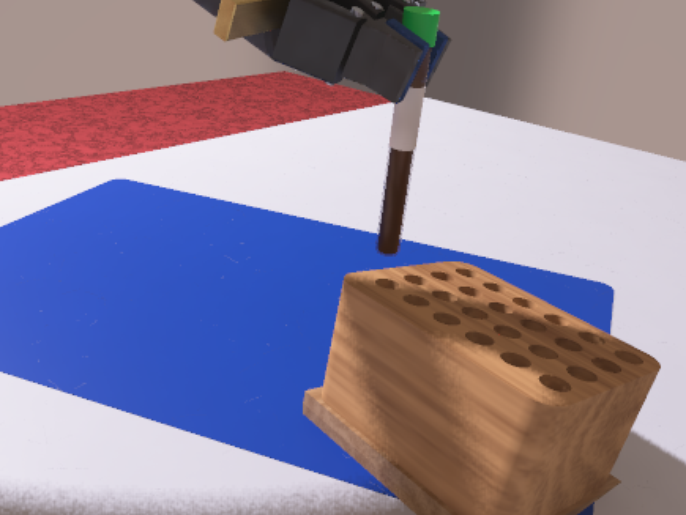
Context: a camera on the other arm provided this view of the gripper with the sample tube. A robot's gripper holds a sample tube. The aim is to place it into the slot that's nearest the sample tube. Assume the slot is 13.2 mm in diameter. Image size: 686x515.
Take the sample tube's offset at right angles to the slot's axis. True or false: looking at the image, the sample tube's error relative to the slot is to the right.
False

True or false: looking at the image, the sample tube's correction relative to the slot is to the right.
True

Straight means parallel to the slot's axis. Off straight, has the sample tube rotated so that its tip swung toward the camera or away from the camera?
Away from the camera

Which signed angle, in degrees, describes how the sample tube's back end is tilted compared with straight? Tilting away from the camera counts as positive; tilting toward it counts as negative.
-10.3°

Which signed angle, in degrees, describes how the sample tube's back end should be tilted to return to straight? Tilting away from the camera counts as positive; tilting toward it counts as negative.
+10.3°

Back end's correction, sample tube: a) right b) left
a

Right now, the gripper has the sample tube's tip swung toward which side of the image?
Right
